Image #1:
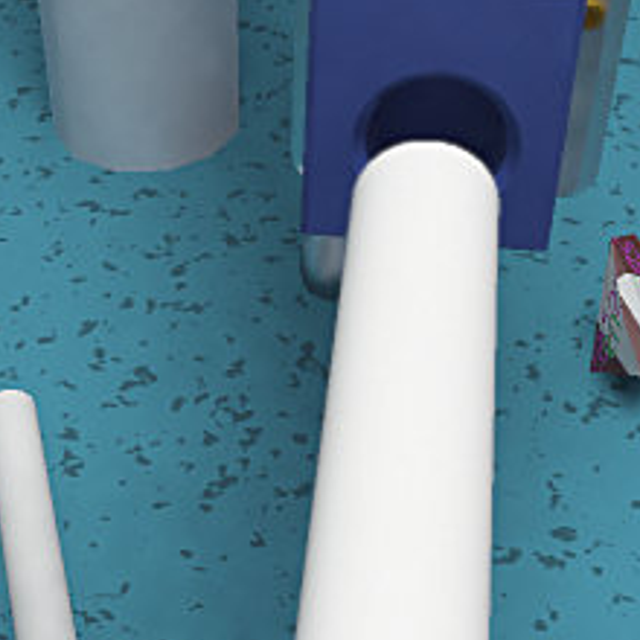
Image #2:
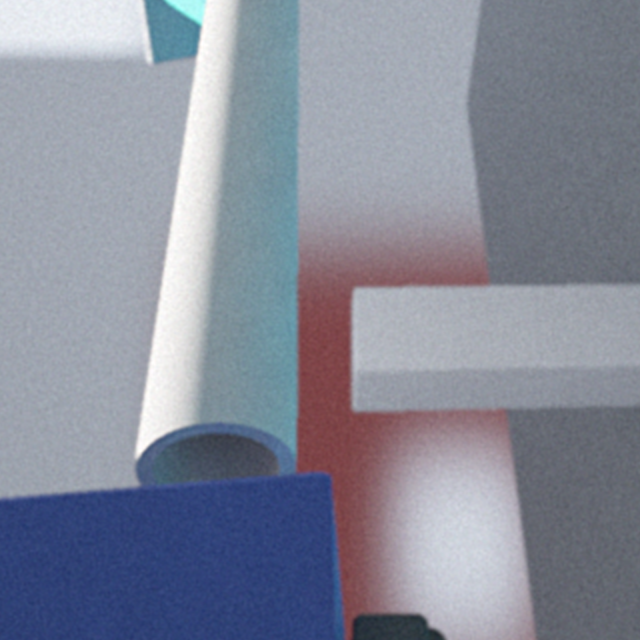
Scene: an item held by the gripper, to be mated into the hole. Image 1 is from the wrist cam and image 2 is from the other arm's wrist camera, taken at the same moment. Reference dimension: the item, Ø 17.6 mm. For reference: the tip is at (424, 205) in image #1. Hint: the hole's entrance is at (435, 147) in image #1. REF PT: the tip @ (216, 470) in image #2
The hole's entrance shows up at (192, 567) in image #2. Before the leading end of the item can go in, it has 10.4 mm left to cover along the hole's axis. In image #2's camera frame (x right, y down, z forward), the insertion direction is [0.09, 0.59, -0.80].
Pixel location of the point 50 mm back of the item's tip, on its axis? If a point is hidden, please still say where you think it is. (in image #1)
(404, 480)
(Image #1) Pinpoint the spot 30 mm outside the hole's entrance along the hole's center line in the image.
(425, 289)
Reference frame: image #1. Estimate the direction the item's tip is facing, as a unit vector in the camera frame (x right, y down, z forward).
[0.13, -0.68, 0.72]
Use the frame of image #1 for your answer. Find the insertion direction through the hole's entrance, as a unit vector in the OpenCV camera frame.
[0.13, -0.68, 0.72]
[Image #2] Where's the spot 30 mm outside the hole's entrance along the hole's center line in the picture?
(214, 334)
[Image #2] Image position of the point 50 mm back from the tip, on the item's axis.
(240, 172)
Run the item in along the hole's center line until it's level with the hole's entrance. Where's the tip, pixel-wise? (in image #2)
(209, 562)
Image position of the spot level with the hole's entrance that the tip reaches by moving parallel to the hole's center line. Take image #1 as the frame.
(428, 159)
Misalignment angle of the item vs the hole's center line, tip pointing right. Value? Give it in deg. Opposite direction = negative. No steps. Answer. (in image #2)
0
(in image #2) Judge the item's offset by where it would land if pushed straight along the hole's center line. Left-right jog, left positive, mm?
2 mm
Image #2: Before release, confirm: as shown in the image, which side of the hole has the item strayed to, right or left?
Right
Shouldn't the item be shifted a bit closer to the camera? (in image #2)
No
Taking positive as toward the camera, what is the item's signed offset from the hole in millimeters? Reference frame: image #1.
-2 mm
